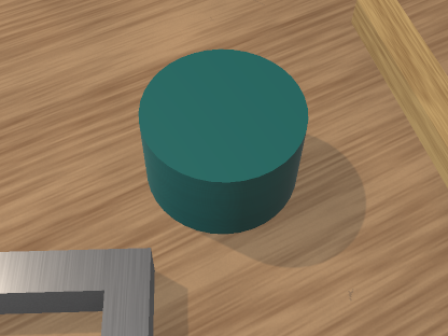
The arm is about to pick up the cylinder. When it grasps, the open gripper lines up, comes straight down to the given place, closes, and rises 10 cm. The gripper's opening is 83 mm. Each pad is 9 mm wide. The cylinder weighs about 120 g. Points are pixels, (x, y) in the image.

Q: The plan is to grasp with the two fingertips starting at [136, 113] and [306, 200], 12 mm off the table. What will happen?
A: It's held firmly, and lifts cleanly.
